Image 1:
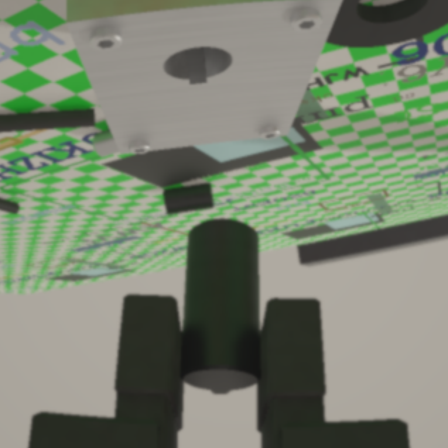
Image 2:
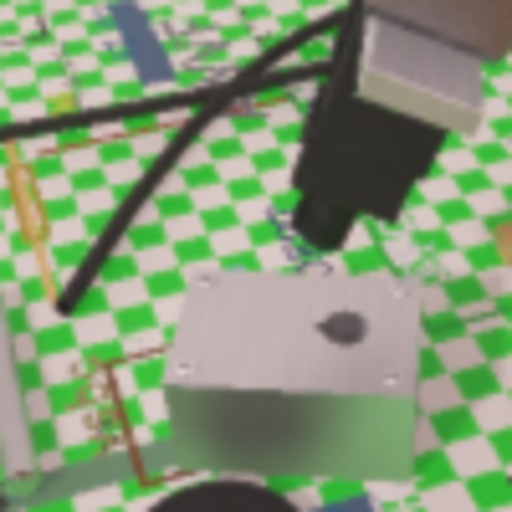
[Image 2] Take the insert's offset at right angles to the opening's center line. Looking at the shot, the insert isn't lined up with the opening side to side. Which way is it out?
Left
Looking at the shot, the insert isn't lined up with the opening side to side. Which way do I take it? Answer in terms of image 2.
Right
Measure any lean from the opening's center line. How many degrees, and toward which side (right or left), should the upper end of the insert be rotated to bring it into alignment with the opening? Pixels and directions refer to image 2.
22.5° to the left
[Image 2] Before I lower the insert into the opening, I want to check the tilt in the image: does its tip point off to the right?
No
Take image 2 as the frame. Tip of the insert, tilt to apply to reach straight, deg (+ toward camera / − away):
-6.7°
